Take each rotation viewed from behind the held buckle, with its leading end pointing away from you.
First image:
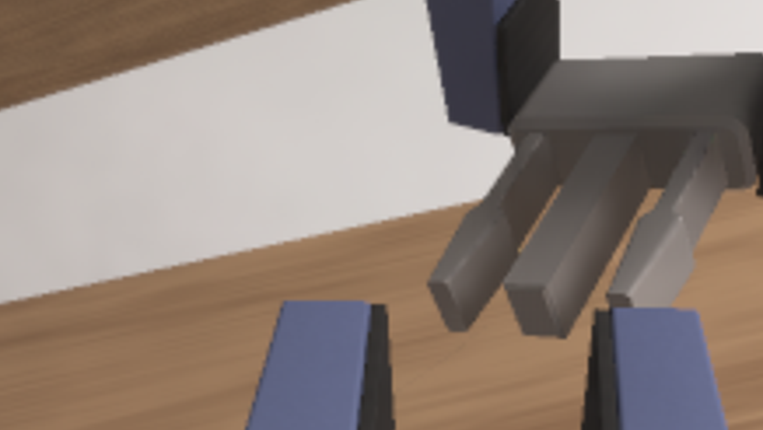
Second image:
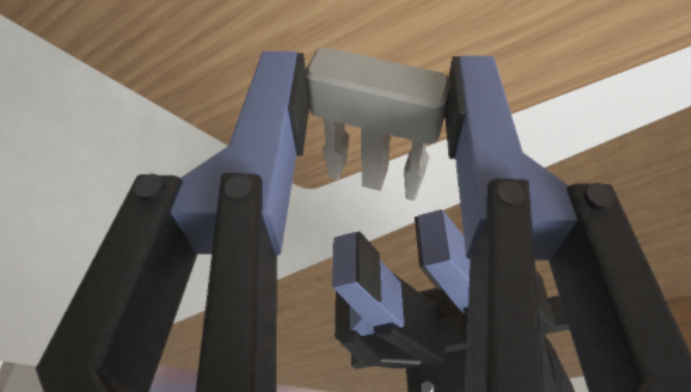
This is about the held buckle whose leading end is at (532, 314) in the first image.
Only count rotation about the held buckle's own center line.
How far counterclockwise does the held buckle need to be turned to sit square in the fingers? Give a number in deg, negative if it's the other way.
16
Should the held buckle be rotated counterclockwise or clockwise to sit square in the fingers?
counterclockwise
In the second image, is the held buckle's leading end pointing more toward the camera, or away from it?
away
